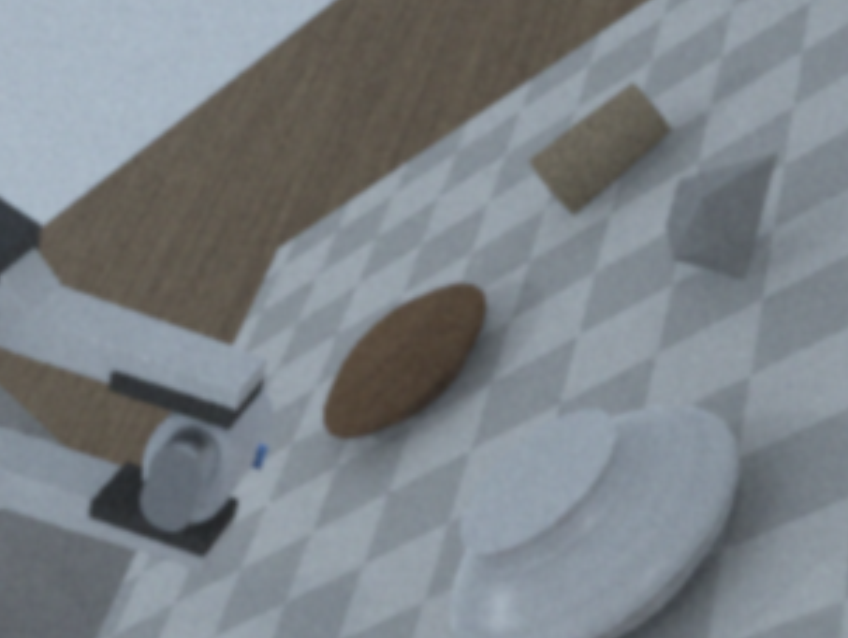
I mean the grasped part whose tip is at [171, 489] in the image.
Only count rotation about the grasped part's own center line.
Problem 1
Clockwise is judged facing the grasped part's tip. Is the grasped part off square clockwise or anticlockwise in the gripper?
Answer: clockwise
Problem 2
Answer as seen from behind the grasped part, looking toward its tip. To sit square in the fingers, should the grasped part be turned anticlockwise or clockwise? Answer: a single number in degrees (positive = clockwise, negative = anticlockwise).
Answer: 5
